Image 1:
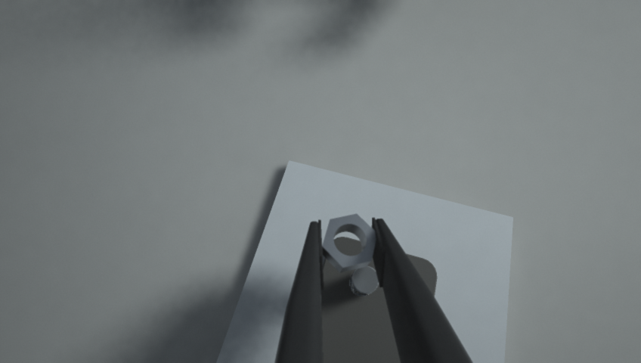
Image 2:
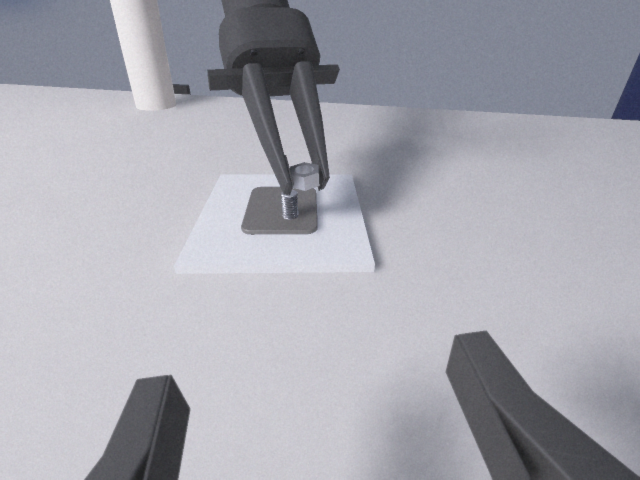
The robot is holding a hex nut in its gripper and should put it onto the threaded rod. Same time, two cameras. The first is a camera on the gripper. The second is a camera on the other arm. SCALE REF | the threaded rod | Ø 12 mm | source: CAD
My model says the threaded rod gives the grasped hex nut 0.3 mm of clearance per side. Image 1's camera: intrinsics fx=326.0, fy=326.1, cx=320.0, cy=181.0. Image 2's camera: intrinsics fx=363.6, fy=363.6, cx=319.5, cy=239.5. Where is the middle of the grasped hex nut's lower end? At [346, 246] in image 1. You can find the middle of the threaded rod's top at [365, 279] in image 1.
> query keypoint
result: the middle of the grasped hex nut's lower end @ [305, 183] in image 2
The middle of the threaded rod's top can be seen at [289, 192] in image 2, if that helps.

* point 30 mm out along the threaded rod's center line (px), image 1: [375, 269]
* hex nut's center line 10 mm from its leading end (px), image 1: [350, 239]
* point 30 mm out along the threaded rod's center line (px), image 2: [287, 152]
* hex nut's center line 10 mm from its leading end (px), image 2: [304, 169]
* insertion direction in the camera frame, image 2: [-0.01, 0.84, 0.54]
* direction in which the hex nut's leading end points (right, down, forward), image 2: [0.04, 0.79, 0.61]
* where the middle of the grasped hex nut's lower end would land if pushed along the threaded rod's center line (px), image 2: [305, 198]
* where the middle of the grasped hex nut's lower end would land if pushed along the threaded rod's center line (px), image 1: [345, 251]
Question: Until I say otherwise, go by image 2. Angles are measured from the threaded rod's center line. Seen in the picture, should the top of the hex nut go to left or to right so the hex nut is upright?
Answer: right
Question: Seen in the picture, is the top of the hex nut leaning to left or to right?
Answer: left
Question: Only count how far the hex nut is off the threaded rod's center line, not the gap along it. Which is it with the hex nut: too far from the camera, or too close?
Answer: Too close to the camera, 9.3 mm.
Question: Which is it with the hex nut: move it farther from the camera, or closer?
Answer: Move it farther from the camera, 9.3 mm.
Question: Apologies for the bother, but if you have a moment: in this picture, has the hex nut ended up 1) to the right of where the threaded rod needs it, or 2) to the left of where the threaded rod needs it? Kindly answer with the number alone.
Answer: 1
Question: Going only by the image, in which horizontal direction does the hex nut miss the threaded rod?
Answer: Rightward
